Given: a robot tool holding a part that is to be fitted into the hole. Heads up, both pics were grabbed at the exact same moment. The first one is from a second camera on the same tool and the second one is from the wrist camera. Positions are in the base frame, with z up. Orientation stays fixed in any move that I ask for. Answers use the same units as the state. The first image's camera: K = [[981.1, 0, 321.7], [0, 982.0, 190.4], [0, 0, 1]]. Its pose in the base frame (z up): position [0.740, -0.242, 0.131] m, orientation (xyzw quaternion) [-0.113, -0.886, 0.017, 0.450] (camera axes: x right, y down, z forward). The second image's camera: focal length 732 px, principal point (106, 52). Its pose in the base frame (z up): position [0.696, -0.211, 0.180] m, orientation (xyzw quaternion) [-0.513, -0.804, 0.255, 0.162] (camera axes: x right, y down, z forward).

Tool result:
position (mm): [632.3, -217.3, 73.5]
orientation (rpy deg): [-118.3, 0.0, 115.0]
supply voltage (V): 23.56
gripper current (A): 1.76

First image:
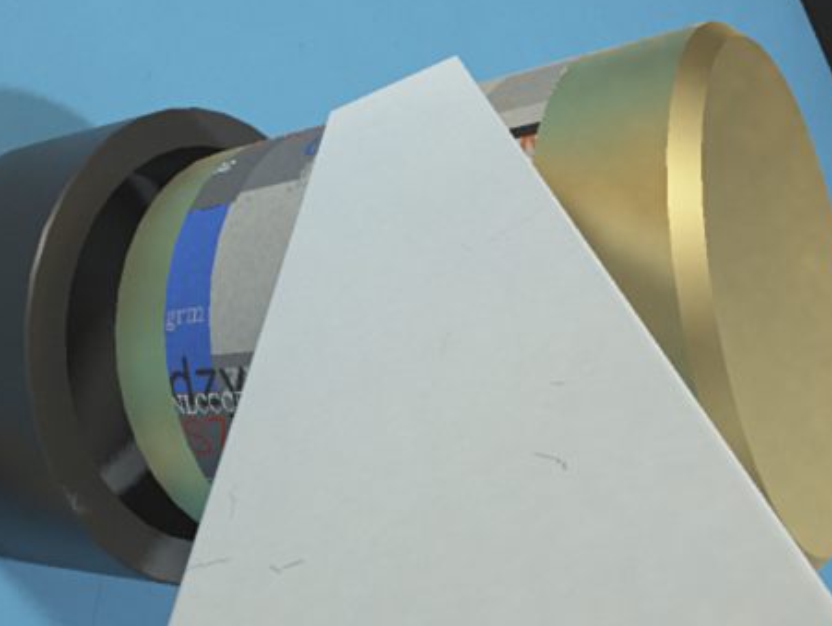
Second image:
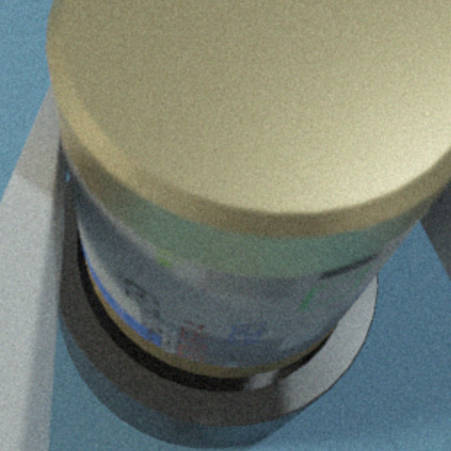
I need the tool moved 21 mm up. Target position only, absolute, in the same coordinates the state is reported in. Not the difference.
[632.3, -217.3, 94.5]
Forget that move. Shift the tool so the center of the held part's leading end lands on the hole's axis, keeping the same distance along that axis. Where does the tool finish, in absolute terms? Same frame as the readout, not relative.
[631.8, -217.8, 73.5]
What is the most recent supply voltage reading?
23.56 V
